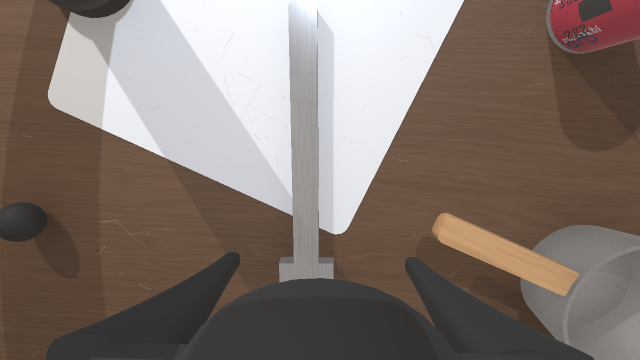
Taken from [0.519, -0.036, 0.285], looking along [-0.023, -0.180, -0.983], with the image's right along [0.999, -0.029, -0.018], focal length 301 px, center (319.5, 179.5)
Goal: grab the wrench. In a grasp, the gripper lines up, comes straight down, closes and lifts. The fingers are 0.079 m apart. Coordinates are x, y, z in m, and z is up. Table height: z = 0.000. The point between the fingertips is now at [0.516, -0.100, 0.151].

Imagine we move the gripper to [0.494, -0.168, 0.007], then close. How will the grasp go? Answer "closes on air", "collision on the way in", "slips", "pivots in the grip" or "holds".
pivots in the grip

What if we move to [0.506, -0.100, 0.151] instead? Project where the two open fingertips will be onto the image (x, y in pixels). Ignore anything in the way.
[220, 259] and [385, 264]

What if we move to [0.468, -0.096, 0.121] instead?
[172, 232] and [309, 235]

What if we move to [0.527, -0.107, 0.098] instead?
[279, 233] and [400, 236]

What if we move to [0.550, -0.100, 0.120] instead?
[314, 234] and [452, 238]

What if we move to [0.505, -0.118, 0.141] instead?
[228, 284] and [379, 288]

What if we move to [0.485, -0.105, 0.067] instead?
[230, 218] and [334, 220]

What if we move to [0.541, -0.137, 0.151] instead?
[295, 328] and [454, 333]
